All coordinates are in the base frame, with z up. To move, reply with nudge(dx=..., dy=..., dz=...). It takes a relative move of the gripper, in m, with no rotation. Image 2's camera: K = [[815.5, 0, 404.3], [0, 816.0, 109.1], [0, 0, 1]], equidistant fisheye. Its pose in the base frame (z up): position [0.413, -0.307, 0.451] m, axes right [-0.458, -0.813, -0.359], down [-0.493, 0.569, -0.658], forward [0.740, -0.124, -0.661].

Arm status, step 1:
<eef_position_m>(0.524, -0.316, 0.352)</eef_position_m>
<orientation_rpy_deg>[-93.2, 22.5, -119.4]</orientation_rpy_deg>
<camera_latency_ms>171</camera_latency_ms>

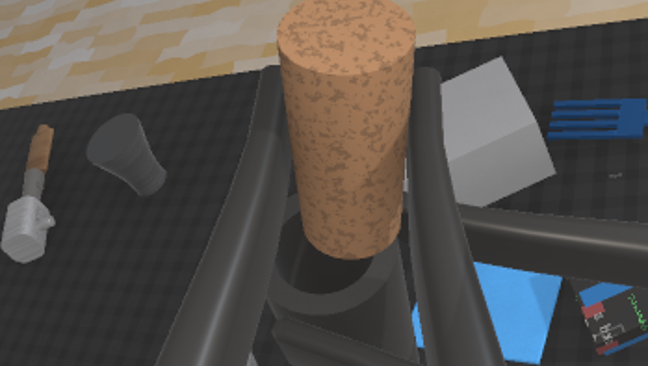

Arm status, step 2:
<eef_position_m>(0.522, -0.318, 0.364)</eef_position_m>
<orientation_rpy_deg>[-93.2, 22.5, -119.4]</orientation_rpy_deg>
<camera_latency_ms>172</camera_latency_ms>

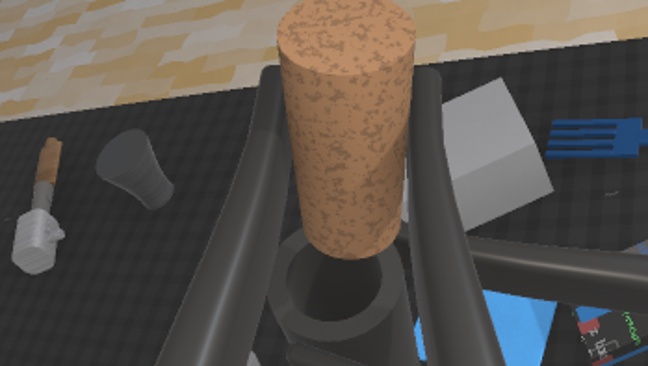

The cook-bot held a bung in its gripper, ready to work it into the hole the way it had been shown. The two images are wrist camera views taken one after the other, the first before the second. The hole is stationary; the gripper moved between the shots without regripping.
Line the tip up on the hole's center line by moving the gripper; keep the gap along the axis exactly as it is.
nudge(dx=0.003, dy=0.006, dz=0.002)
